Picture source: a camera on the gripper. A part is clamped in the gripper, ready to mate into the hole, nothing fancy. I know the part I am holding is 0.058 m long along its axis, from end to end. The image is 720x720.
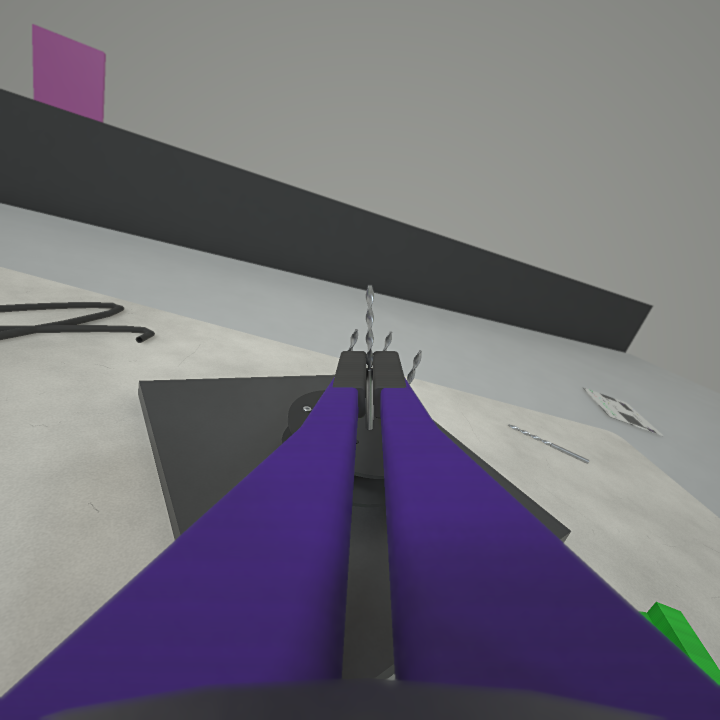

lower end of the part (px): (369, 428)
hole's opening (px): (354, 441)
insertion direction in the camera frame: [-0.29, 0.90, 0.34]
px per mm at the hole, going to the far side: 1.3
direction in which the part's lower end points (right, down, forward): [0.00, 0.95, 0.30]
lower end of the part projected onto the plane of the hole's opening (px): (362, 449)

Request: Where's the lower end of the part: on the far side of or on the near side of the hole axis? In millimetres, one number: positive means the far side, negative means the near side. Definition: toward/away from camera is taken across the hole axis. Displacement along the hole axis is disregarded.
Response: -3.9

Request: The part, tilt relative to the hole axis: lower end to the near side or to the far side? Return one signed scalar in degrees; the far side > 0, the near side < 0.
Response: -1

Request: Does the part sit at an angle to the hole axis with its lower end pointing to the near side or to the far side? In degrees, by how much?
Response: near side, 1°

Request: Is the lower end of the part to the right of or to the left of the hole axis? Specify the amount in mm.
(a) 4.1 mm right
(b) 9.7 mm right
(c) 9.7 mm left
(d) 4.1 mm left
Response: a

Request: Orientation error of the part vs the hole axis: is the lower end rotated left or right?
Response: right

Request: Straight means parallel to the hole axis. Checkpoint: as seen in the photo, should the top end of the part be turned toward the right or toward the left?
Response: right
